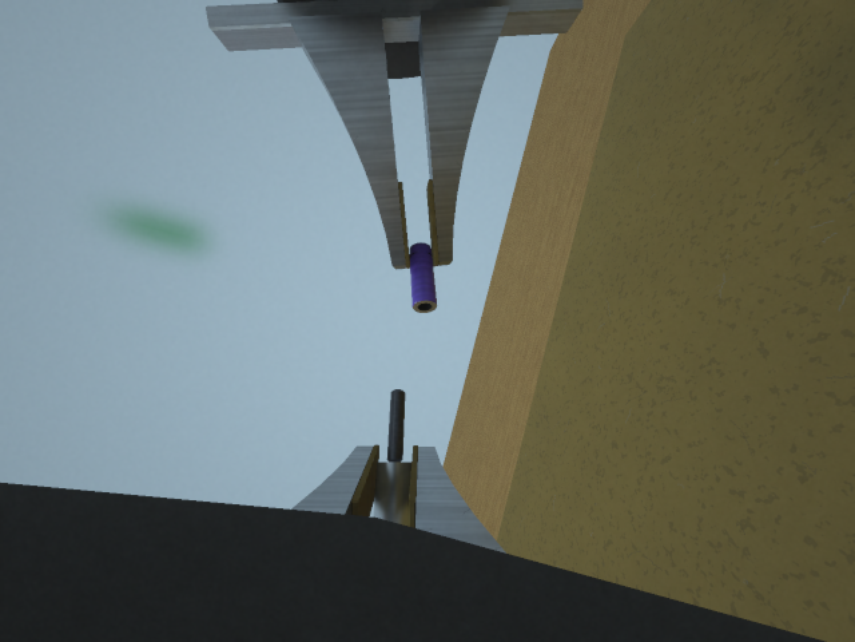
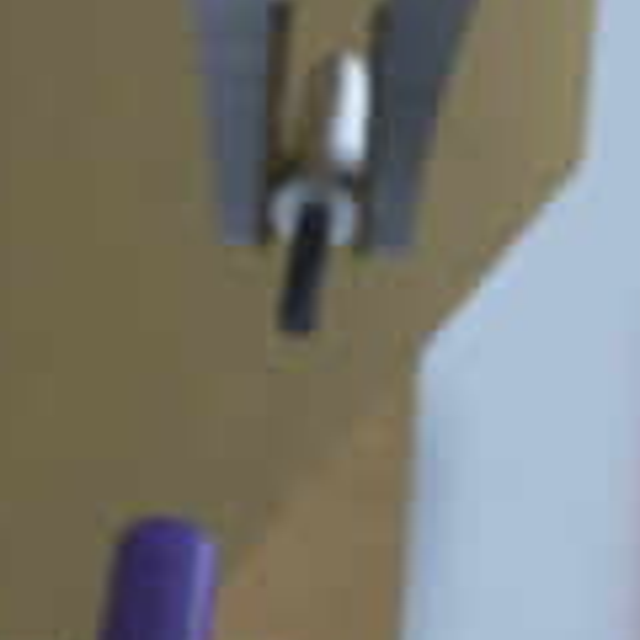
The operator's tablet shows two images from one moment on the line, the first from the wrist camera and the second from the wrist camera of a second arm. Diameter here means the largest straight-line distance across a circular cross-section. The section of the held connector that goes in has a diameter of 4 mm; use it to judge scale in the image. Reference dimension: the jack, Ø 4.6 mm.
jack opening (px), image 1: (424, 306)
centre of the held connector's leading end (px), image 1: (398, 390)
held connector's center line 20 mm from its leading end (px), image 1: (394, 471)
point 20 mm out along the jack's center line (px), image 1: (429, 367)
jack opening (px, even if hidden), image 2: (166, 548)
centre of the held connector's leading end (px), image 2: (296, 326)
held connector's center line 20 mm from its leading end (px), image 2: (316, 203)
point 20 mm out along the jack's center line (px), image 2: (192, 358)
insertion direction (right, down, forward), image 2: [-0.05, 0.59, -0.80]
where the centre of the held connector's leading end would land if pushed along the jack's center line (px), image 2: (285, 563)
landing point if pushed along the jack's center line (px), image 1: (396, 310)
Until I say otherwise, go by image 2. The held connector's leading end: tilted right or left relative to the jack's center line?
left
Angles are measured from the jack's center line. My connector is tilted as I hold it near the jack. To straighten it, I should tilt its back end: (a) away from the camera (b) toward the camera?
b
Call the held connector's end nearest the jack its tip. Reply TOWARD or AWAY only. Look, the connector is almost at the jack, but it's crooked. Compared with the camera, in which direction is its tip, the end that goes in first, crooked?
TOWARD
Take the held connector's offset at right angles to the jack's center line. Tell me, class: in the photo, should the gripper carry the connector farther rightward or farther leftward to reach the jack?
It should carry it farther leftward.
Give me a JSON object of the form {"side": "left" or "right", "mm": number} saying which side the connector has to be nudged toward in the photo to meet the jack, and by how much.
{"side": "left", "mm": 9.1}
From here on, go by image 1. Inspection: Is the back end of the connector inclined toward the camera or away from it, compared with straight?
The back end is inclined 3° away from the camera.
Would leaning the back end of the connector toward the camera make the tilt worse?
No
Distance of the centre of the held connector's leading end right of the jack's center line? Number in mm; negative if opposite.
-9.1
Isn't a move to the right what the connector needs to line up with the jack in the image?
Yes
